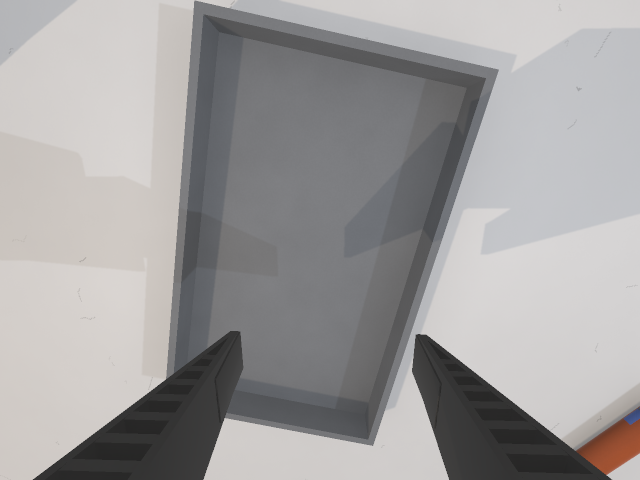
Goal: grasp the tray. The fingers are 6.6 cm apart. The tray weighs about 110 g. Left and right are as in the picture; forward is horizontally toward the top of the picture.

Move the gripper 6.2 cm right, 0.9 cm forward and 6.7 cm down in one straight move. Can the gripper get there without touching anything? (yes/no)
no

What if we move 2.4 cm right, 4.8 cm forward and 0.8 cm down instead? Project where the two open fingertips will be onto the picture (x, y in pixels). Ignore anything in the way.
(304, 226) and (487, 227)

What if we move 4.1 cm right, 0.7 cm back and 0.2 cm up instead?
(347, 369) and (521, 373)

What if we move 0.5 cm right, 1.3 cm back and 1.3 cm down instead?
(264, 357) and (415, 360)

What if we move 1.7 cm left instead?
(199, 349) and (369, 352)
